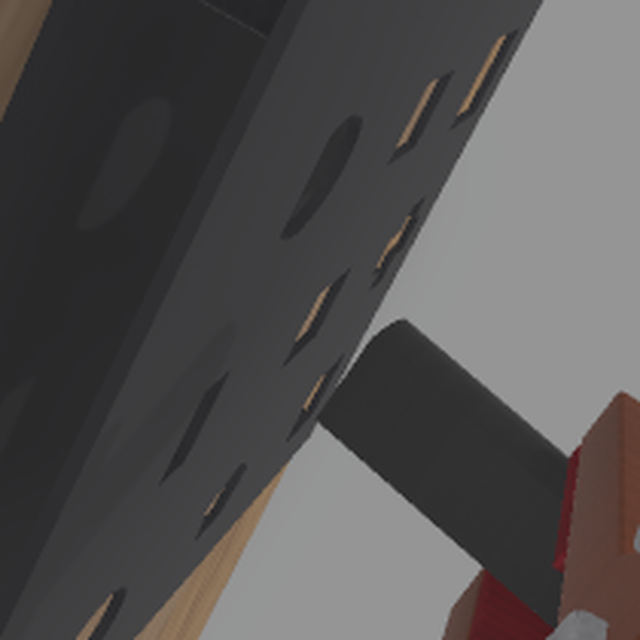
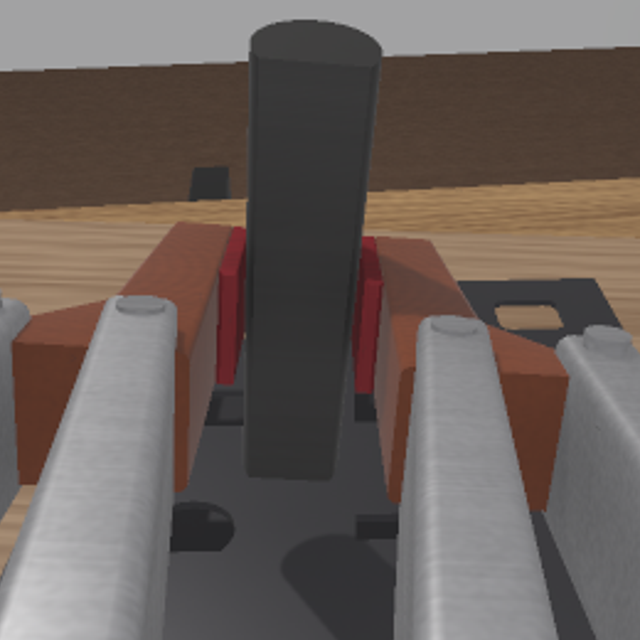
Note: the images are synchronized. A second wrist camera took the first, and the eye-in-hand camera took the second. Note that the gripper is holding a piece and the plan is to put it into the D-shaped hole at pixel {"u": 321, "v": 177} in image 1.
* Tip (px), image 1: (362, 369)
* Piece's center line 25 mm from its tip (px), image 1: (526, 510)
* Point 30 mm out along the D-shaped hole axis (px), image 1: (557, 308)
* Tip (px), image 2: (290, 459)
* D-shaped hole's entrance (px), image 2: (184, 531)
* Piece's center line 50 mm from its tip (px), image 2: (307, 186)
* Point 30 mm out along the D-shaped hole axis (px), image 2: (164, 373)
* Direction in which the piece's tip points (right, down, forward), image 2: [-0.10, 0.76, 0.64]
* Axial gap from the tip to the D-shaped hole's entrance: 14 mm
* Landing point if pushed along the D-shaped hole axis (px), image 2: (294, 529)
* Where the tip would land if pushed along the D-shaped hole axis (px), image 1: (254, 310)
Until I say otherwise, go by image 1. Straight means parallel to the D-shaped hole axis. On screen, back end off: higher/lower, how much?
Lower, 11°
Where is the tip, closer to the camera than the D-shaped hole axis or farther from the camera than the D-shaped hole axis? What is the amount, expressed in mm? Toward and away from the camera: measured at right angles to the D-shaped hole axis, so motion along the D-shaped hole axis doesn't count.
Farther, 8 mm
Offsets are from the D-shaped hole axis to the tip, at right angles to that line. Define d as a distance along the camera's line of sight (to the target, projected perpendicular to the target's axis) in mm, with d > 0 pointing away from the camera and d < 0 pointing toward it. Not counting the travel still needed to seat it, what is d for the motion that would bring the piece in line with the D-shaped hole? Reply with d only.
-8
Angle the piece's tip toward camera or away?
toward
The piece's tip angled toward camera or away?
away
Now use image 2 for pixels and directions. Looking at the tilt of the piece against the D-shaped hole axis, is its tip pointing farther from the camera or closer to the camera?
Farther
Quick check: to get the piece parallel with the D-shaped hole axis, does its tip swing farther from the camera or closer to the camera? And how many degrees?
Closer, 13°
